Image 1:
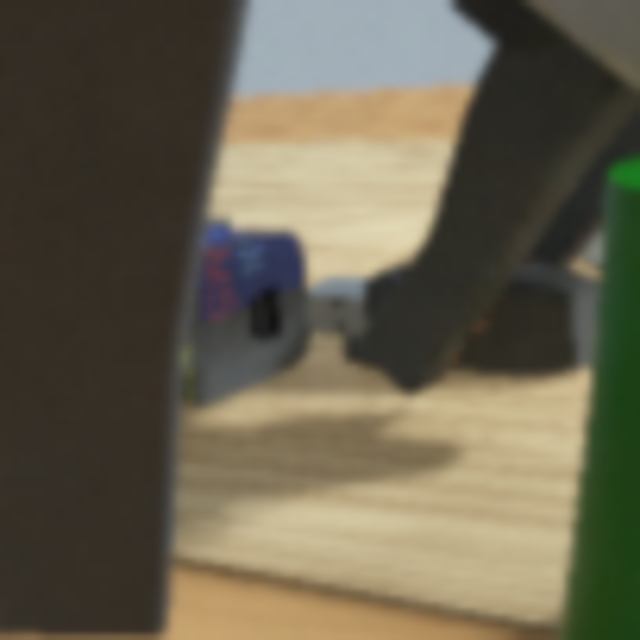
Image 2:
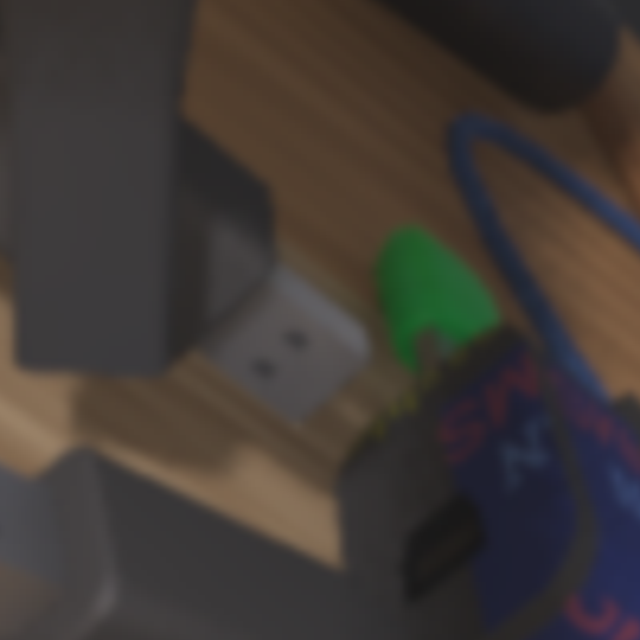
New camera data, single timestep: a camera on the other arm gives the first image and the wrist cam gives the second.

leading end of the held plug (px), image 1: [320, 306]
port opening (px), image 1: [265, 314]
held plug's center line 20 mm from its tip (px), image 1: [437, 314]
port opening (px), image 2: [440, 544]
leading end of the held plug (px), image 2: [331, 368]
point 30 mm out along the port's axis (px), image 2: [155, 329]
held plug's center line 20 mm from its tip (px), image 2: [137, 217]
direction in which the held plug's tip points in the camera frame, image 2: [0.73, 0.58, 0.37]
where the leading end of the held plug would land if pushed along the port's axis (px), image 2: [463, 471]
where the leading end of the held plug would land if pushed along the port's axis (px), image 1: [241, 301]
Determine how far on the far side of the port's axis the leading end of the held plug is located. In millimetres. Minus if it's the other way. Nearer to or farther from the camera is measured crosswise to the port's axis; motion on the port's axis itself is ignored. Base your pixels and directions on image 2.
4
